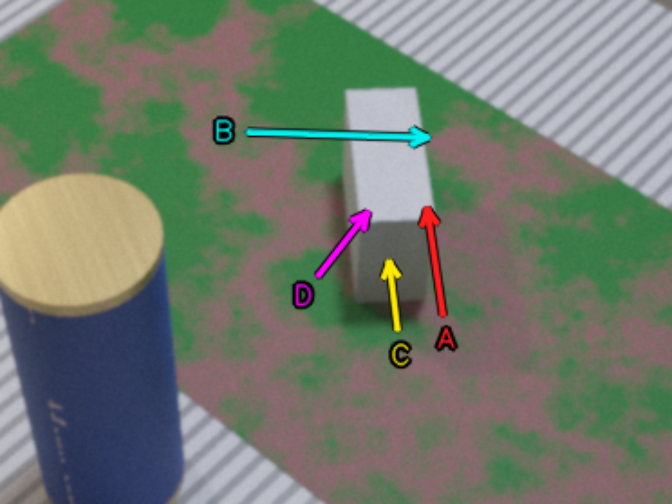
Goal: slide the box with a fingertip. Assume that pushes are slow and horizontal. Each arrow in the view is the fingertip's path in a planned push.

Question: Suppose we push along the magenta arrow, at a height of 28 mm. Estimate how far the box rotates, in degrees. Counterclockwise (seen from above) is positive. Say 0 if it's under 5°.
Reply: 10
